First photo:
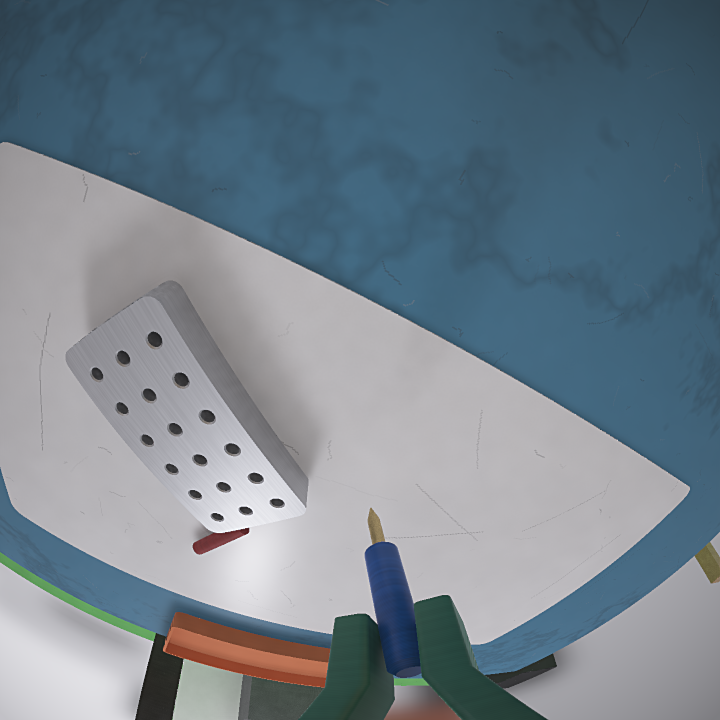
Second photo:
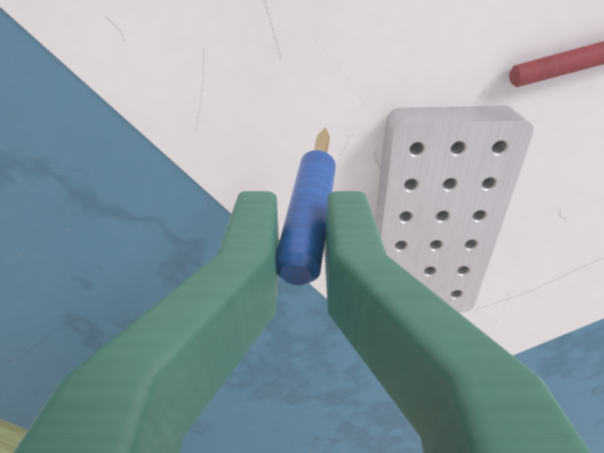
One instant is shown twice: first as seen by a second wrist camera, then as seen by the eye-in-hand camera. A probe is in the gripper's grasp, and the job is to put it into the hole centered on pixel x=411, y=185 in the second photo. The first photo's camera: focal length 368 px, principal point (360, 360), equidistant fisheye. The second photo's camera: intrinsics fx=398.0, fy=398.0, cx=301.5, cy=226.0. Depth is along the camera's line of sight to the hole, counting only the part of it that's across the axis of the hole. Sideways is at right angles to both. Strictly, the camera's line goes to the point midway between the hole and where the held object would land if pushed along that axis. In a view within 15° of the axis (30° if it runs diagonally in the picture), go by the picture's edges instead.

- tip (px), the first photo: (370, 508)
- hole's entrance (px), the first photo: (255, 478)
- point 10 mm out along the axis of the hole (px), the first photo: (251, 498)
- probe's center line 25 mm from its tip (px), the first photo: (382, 556)
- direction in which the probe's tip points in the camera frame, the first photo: [-0.12, -0.31, 0.94]
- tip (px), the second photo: (325, 127)
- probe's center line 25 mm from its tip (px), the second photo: (317, 168)
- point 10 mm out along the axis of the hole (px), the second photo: (416, 198)
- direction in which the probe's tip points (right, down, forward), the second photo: [0.14, -0.68, 0.72]
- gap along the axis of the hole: 5.2 mm
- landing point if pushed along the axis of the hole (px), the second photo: (324, 122)
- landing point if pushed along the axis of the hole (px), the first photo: (370, 498)
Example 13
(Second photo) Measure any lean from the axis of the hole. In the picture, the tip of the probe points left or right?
right
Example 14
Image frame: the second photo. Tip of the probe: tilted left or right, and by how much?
Right by 11°
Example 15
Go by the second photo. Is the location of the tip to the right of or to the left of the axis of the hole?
left
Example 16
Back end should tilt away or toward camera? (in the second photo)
toward
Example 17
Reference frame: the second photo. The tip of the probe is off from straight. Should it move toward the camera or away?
away
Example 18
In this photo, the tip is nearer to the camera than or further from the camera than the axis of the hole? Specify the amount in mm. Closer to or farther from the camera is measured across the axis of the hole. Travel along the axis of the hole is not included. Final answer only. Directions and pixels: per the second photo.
37.8 mm nearer
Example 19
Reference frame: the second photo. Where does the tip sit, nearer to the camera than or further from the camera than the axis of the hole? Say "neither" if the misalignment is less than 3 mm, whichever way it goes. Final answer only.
nearer
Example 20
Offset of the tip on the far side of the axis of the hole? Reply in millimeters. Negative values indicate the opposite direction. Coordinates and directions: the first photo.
+5.4
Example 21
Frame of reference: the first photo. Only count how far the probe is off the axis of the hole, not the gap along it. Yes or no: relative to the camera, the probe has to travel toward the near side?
Yes
